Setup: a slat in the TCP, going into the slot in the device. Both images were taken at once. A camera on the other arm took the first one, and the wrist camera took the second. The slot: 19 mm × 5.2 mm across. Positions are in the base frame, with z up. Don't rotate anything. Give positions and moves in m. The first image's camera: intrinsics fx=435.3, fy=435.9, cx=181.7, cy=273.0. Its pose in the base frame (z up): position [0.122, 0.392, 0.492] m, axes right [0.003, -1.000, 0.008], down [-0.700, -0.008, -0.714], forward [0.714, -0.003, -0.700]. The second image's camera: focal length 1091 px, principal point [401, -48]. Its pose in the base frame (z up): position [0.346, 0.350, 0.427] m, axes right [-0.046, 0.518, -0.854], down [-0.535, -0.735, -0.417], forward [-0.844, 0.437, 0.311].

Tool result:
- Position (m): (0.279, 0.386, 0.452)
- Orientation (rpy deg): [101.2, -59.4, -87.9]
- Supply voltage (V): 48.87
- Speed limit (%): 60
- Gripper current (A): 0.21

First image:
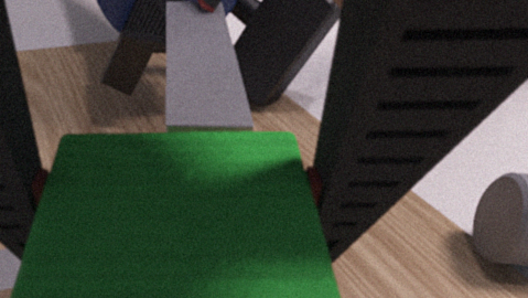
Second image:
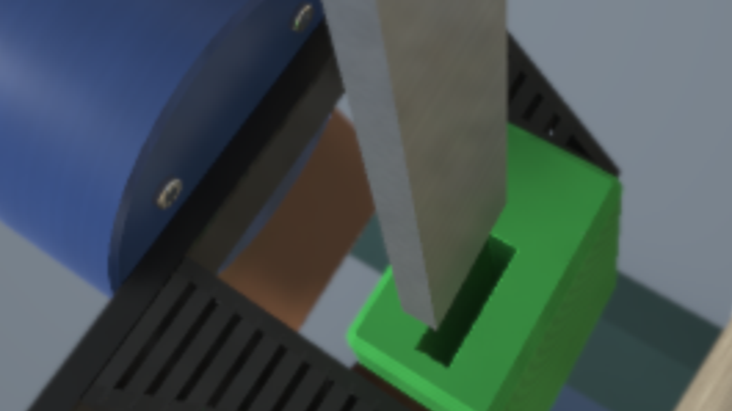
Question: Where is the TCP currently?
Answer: (0.279, 0.386, 0.452)
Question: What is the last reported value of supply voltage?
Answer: 48.87 V
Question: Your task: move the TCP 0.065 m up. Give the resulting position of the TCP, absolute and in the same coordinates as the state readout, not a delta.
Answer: (0.279, 0.386, 0.517)
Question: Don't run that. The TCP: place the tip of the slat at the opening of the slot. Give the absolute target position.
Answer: (0.263, 0.386, 0.450)
